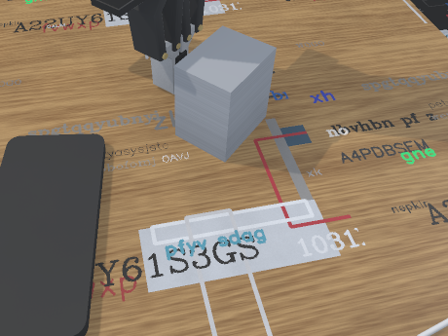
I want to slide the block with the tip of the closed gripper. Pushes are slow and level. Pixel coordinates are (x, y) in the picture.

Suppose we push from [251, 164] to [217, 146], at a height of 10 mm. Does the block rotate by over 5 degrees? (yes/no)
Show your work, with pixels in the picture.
In the picture, it goes mostly left.
The center of mass is at [223, 93]. Projected to the push's height, it's at [222, 116].
The push's line passes below the center of mass.
Pushing left, below the center of mass, turns it clockwise.
Answer: yes
